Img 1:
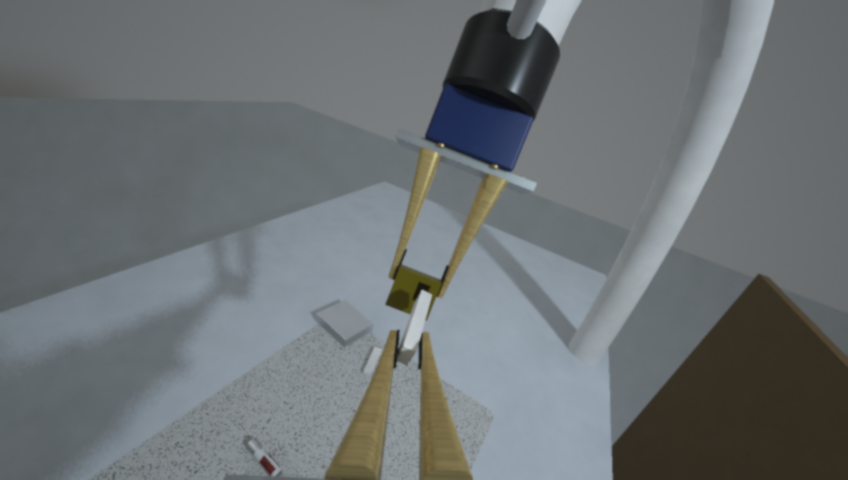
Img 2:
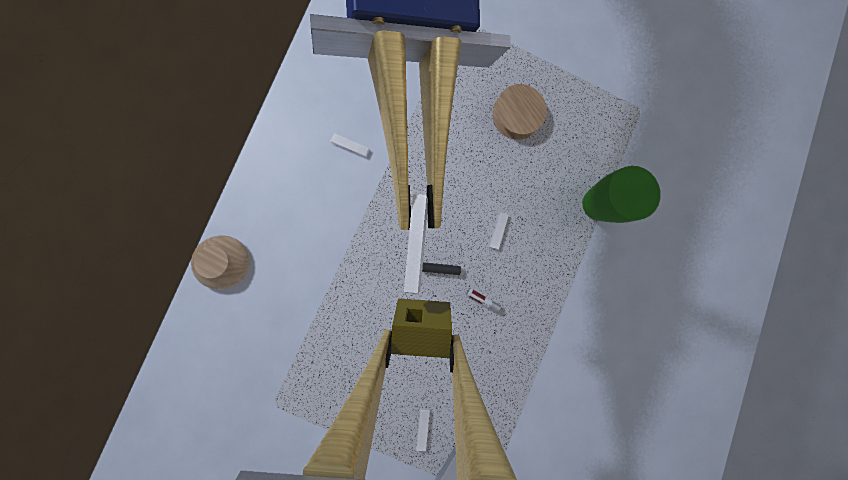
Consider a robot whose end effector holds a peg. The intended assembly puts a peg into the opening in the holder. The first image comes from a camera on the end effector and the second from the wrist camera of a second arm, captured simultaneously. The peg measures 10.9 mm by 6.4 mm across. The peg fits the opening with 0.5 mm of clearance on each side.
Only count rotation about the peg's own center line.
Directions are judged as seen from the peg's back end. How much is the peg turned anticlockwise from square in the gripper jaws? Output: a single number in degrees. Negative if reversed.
-21
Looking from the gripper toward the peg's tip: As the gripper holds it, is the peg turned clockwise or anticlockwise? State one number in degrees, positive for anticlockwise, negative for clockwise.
-21
